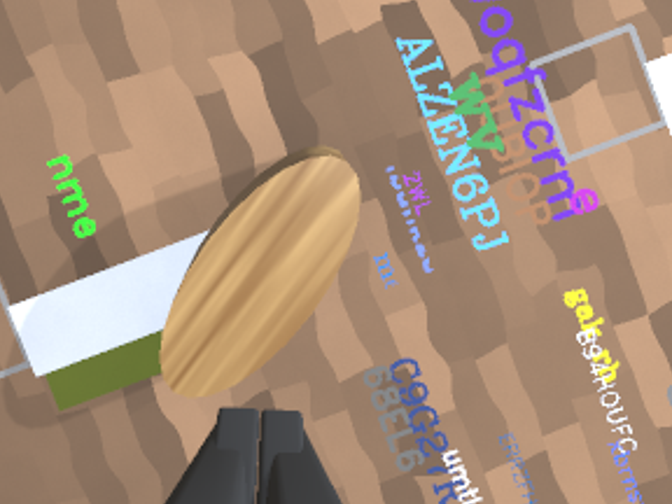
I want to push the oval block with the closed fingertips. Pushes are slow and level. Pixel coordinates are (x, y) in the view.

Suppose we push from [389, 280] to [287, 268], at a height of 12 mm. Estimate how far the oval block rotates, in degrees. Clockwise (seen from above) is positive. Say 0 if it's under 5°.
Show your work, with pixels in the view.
In the view, it goes mostly left.
The center of mass is at [260, 265].
The push's line passes through the center of mass.
Pushing left, through the center of mass, slides it with almost no turn.
Answer: 0
